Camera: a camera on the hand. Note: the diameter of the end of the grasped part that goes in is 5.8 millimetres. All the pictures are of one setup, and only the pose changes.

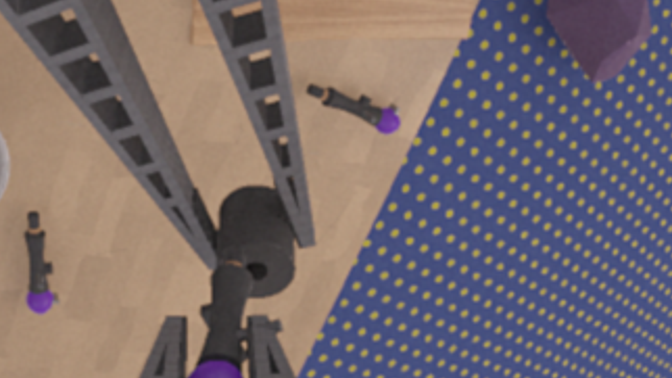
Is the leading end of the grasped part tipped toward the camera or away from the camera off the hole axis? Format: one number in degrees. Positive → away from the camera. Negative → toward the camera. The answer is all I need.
+5.5
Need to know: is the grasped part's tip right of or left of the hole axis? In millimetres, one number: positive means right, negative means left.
-5.3

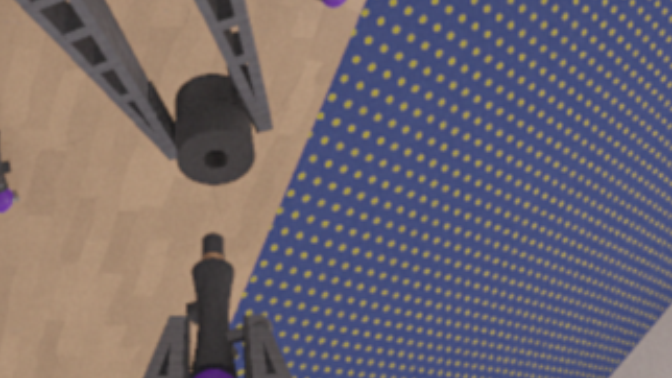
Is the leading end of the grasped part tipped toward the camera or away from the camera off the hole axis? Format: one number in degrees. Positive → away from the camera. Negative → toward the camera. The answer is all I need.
+5.4
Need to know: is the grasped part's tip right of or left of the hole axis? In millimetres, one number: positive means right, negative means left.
-2.3

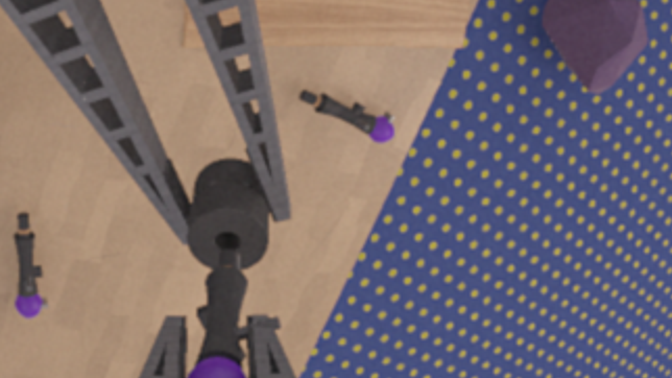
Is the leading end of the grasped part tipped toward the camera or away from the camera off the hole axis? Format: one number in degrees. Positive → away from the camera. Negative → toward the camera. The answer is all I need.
+5.3
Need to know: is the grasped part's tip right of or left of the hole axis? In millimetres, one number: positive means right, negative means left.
+0.6

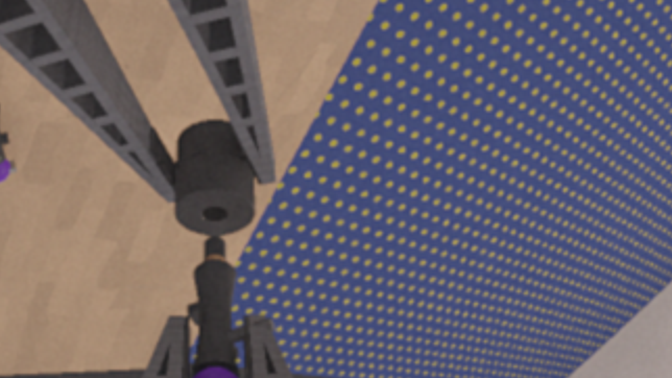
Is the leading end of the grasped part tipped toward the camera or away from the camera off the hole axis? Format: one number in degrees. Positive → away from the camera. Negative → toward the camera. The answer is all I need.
+14.3
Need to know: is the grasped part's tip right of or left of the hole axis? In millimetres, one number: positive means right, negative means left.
0.0

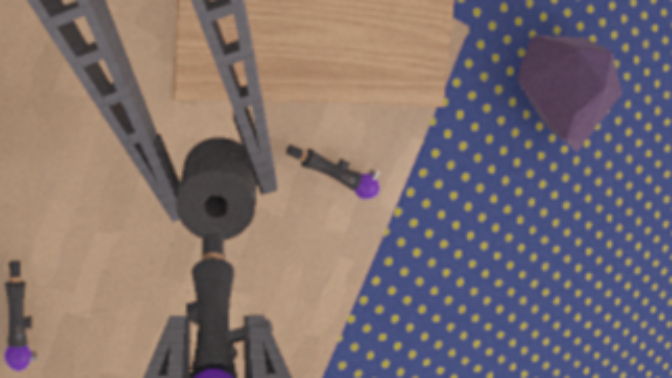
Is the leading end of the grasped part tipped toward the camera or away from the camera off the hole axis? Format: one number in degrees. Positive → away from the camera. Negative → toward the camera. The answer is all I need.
-16.4

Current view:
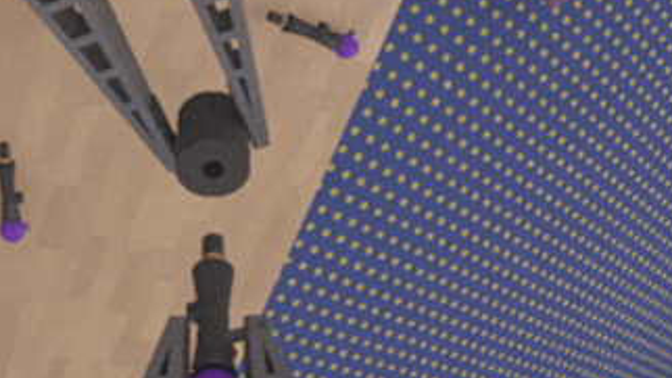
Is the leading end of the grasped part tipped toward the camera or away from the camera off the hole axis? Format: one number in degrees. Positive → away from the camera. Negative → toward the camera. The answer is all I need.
0.0
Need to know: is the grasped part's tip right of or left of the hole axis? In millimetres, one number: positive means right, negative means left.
0.0

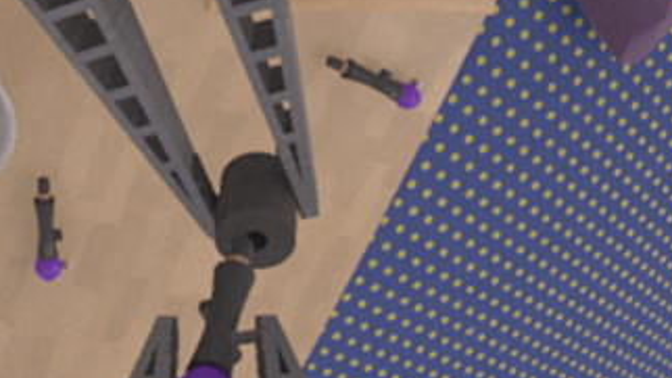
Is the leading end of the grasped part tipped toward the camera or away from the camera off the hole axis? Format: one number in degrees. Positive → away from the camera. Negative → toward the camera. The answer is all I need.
-0.1
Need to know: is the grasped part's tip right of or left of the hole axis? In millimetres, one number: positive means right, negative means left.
-3.1

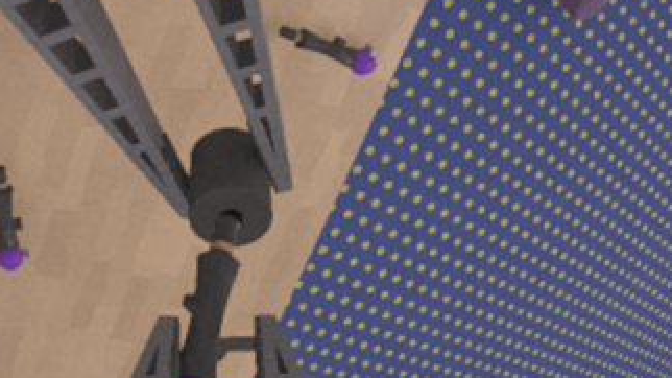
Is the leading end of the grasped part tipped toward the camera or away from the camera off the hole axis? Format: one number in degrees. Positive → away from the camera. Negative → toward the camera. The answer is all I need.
-16.1
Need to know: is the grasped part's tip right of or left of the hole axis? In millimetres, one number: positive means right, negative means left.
-0.9
